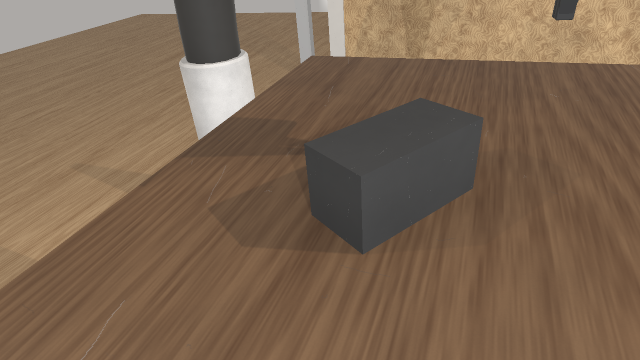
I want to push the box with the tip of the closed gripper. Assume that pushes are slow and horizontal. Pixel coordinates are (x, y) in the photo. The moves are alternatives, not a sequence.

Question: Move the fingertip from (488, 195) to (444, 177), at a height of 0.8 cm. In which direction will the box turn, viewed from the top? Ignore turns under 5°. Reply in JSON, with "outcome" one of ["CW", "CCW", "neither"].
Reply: {"outcome": "CCW"}

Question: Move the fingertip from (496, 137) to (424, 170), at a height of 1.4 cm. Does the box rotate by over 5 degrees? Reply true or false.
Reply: false

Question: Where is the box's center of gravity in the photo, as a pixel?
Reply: (394, 167)
